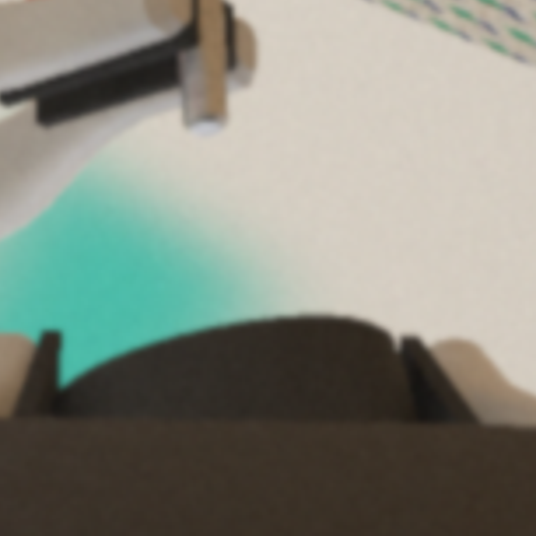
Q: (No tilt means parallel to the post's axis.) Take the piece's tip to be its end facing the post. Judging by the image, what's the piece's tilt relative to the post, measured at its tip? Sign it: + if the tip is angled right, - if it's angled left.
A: -9°
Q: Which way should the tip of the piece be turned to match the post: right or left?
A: Right
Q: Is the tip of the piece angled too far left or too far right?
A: Too far left
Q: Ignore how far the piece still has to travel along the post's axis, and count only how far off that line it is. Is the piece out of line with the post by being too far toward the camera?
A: Yes
